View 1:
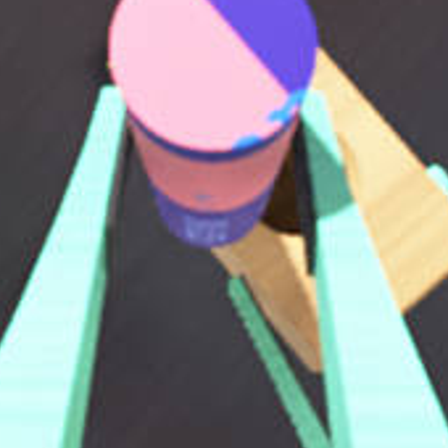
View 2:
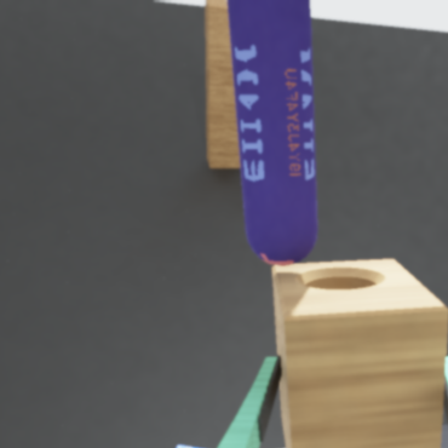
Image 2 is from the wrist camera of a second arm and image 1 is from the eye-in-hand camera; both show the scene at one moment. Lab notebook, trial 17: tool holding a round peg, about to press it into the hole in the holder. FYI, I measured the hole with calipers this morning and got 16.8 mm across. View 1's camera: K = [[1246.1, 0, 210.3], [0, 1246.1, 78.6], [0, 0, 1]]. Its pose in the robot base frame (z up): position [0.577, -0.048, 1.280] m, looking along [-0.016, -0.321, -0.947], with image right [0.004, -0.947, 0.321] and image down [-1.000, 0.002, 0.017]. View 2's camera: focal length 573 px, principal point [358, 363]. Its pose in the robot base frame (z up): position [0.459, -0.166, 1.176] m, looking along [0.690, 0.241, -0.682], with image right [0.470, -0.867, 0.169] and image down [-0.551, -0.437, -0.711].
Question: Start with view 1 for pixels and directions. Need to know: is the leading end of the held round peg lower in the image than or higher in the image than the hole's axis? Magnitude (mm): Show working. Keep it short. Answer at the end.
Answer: Leading end at [211, 199], hole at [297, 182]
Gap along the axis ≈ 2.2 mm
Pushed straight in, it lands at [211, 201]
Its miss has a component of 18.8 px down in the image
Scale that way ≈ 6.37 px/mm
Offset = 18.8 / 6.37 = 3.0 mm
=> lower, 3.0 mm
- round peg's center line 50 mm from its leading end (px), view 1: [212, 146]
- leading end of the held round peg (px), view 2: [283, 264]
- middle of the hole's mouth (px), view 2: [340, 277]
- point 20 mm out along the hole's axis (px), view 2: [339, 186]
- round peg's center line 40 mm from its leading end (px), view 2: [273, 71]
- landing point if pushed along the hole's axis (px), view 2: [284, 273]
